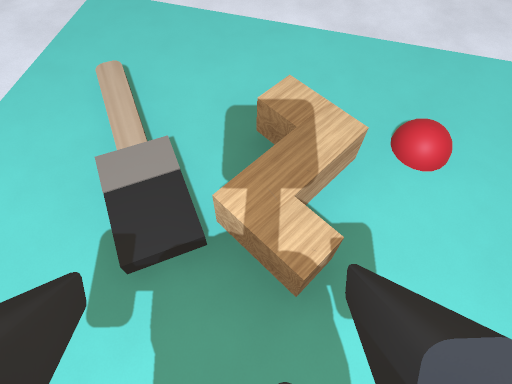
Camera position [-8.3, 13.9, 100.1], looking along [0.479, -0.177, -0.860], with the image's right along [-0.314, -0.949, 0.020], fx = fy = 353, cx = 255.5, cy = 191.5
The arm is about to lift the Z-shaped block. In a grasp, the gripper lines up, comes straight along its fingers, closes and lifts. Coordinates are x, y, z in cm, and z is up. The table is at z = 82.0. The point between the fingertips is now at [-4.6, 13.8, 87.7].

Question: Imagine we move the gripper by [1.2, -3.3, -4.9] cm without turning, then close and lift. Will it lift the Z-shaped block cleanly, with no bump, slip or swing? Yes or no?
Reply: No

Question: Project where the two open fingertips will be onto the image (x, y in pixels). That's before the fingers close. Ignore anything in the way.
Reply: [190, 272] and [371, 267]

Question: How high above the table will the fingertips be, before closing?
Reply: 0.8 cm

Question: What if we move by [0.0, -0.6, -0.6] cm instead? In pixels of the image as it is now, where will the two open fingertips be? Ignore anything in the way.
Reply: [106, 287] and [356, 279]

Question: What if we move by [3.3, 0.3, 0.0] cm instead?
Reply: [69, 211] and [303, 206]
